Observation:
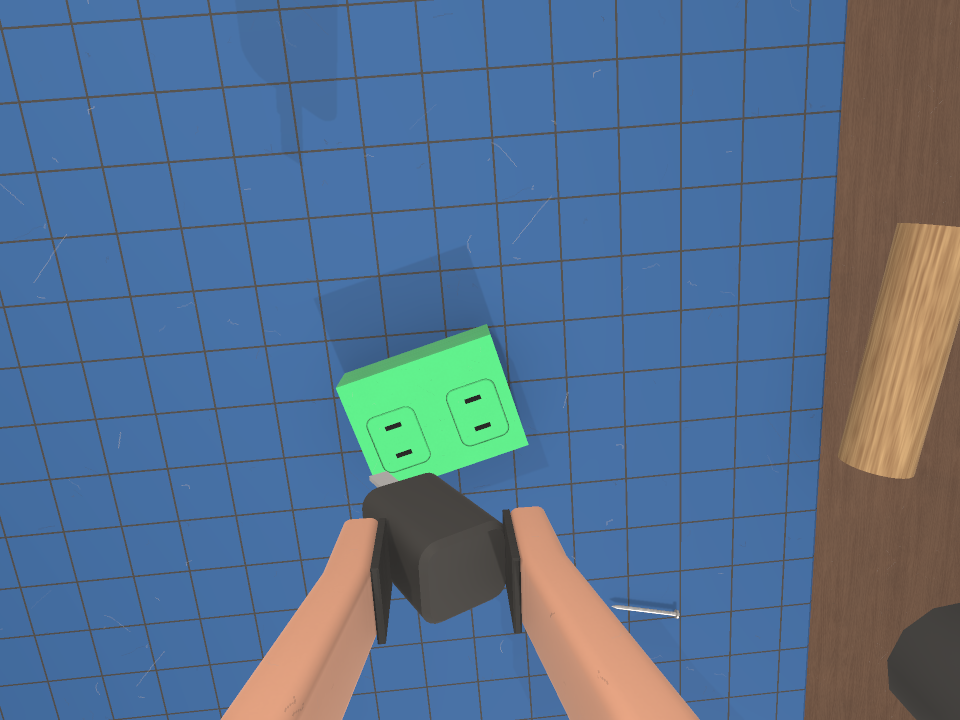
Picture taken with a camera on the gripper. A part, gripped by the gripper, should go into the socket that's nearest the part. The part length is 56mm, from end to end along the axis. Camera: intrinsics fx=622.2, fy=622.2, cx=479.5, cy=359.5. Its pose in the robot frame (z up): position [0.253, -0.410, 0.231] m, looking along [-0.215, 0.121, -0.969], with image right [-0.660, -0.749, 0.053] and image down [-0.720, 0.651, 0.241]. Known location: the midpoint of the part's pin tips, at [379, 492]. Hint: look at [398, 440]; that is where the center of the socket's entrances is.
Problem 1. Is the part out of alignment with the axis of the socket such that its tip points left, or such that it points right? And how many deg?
Left, 29°
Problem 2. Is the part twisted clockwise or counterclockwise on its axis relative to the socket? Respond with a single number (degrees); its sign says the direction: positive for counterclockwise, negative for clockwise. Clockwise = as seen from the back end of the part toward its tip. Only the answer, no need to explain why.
-17
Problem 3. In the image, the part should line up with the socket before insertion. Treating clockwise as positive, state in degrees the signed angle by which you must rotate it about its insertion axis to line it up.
-17°
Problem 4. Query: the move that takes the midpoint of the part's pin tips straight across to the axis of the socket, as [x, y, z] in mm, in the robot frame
[-3.1, -0.7, 0.0]
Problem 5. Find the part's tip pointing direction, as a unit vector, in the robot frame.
[0.33, 0.37, -0.87]
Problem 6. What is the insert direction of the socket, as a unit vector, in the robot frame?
[0.00, 0.00, -1.00]
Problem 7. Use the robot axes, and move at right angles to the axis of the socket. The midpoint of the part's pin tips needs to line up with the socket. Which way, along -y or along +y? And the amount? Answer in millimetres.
-y, 0.7 mm
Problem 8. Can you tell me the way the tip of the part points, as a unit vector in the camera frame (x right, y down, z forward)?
[-0.55, -0.21, 0.81]
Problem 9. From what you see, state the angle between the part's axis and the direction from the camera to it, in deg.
34°
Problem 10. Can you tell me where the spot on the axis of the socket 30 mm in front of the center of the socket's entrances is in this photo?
[392, 469]
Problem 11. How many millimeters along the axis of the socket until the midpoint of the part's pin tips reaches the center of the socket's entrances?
52.6 mm
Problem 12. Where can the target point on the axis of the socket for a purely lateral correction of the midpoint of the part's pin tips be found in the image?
[387, 497]
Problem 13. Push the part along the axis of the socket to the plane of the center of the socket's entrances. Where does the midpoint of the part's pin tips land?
[392, 436]
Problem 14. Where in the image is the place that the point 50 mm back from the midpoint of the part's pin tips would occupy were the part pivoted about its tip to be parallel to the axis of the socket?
[358, 580]
